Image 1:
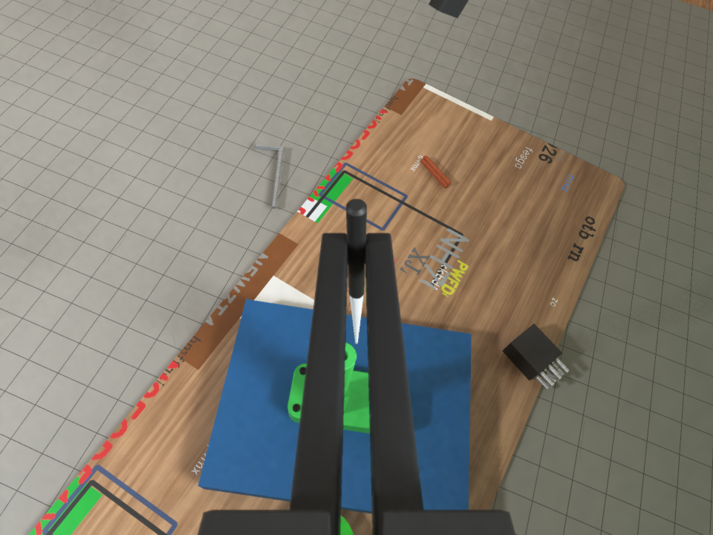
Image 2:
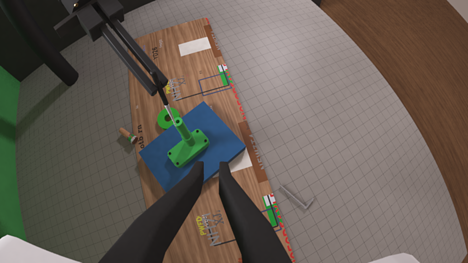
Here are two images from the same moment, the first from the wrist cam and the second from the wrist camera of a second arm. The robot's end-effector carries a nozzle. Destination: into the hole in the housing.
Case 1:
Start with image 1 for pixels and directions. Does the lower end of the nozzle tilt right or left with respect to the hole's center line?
right
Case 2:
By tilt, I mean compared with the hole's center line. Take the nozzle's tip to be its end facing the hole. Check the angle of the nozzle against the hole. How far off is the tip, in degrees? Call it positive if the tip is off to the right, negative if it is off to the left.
+5°
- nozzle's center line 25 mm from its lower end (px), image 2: (171, 116)
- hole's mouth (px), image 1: (341, 355)
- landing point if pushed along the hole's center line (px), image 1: (355, 345)
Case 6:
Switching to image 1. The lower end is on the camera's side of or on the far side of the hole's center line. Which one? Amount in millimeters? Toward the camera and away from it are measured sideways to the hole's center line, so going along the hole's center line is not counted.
6.4 mm to the far side
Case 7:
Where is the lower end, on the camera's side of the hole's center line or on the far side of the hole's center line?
far side
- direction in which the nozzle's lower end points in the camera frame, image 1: [0.00, 0.46, 0.89]
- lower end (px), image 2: (176, 126)
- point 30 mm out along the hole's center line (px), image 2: (171, 111)
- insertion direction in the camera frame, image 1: [-0.09, 0.48, 0.87]
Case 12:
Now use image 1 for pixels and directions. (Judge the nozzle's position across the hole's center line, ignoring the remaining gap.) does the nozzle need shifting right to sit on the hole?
no
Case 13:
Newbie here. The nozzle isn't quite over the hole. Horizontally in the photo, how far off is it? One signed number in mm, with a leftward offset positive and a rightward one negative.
-5.1 mm
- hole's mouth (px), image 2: (177, 121)
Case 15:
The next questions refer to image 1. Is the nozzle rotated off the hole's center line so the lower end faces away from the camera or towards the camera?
away
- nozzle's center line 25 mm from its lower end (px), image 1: (356, 322)
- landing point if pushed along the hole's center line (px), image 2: (176, 127)
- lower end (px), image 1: (356, 342)
